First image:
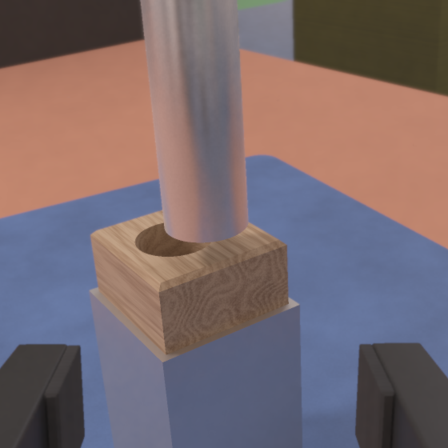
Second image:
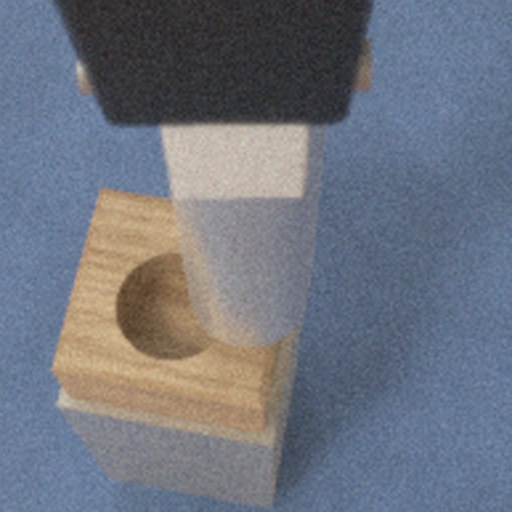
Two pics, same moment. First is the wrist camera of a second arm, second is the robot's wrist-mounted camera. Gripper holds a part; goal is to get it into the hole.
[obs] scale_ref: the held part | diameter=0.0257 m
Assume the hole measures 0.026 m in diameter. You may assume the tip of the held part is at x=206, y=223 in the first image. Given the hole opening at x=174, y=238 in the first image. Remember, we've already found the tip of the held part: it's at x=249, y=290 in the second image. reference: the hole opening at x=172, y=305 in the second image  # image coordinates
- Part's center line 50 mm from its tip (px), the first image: x=193, y=60
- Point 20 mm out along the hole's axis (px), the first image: x=168, y=181
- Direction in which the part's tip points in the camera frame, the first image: [0.06, 0.90, 0.43]
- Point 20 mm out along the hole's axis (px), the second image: x=164, y=270
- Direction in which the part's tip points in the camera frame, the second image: [-0.02, 0.41, 0.91]
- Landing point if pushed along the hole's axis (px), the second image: x=249, y=309
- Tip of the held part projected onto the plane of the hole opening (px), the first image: x=208, y=255
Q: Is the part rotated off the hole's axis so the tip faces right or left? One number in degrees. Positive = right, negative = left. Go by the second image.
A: 0
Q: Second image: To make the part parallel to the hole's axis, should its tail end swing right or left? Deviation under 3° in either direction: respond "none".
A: none
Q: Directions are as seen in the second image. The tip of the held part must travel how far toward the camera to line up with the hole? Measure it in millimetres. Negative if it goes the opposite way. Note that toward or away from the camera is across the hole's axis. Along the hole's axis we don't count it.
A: -3
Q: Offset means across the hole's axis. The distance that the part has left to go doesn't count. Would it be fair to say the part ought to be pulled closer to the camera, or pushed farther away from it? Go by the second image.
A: pushed
